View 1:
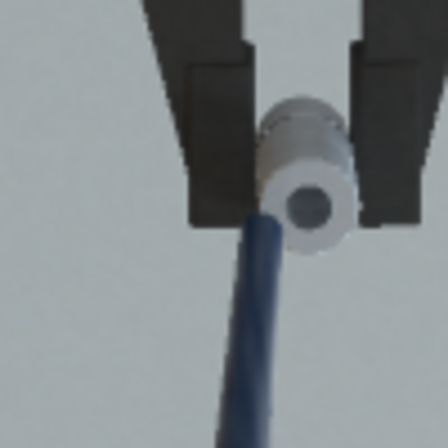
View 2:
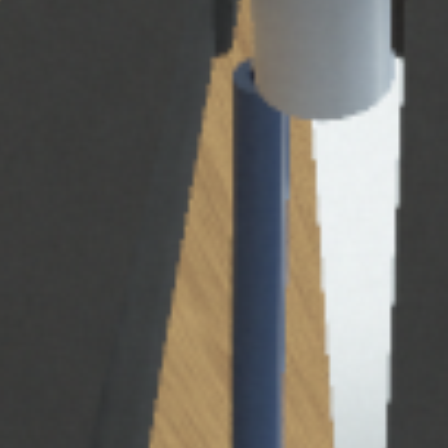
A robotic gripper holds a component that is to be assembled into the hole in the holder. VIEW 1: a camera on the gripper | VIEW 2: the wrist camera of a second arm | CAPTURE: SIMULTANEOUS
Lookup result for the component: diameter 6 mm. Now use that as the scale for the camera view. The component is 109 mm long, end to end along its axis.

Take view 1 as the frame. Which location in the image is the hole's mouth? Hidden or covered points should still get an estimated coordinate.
(308, 208)
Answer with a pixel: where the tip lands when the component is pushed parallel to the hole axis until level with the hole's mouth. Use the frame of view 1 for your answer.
(261, 226)
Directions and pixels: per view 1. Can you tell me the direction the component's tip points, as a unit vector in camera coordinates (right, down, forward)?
[-0.01, -0.42, 0.91]
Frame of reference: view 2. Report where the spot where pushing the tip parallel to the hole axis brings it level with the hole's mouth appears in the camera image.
(261, 55)
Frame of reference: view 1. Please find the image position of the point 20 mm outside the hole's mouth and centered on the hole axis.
(314, 263)
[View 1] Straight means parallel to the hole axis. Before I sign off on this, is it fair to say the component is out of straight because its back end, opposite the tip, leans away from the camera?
No
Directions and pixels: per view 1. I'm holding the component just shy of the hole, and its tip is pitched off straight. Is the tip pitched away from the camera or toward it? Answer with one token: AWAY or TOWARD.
AWAY
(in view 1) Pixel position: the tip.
(261, 233)
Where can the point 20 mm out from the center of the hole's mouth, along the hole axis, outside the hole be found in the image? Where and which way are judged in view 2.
(328, 220)
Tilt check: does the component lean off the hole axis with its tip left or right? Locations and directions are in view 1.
Right
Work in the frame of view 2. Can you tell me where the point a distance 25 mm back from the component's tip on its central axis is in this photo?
(259, 257)
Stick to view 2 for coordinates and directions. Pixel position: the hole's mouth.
(324, 74)
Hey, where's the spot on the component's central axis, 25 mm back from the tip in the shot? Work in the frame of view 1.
(255, 299)
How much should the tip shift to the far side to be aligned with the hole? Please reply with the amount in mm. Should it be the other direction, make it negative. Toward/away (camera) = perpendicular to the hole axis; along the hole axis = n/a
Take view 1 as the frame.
-2.2
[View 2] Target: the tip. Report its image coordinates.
(262, 75)
